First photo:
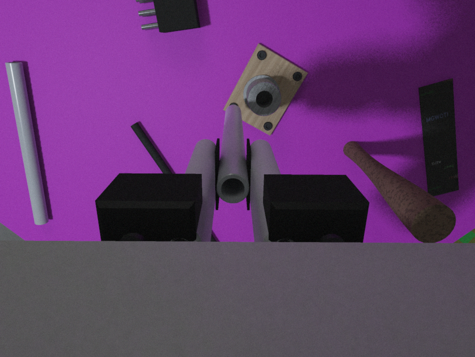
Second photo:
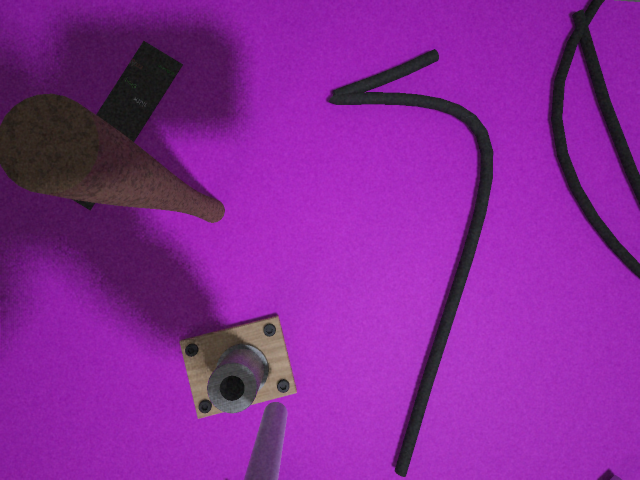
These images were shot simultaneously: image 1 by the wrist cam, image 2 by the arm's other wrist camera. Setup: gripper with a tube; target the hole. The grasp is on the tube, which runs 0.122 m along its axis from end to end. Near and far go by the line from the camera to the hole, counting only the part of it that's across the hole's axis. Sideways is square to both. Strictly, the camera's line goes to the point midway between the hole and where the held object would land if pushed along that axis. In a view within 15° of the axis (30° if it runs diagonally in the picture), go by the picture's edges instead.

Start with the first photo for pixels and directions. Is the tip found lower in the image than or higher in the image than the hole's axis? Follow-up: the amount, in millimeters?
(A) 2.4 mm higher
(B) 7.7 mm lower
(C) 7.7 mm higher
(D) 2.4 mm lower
B
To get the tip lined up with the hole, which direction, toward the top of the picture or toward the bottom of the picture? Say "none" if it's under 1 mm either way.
Up
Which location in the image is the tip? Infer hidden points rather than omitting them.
x=233, y=112
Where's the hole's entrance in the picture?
x=264, y=99
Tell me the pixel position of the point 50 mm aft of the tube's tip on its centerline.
x=233, y=131
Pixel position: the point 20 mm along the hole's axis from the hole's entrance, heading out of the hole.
x=267, y=104
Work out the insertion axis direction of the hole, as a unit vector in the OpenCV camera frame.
[0.00, -0.37, 0.93]
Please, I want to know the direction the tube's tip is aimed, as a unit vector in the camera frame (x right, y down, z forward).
[0.00, -0.37, 0.93]
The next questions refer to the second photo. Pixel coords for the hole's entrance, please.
x=232, y=388
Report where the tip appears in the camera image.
x=275, y=413
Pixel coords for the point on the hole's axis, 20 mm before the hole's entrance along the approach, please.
x=220, y=408
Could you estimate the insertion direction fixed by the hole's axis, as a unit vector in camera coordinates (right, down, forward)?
[-0.02, 0.03, 1.00]
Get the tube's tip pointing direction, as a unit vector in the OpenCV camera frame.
[-0.02, 0.03, 1.00]
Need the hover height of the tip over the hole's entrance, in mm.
4.1 mm
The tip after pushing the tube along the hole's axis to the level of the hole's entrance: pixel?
x=276, y=409
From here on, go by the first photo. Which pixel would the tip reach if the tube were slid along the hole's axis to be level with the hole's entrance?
x=233, y=111
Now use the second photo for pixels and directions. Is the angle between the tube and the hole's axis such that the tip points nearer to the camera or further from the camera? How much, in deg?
0°
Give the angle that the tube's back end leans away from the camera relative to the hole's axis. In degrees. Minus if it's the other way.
0
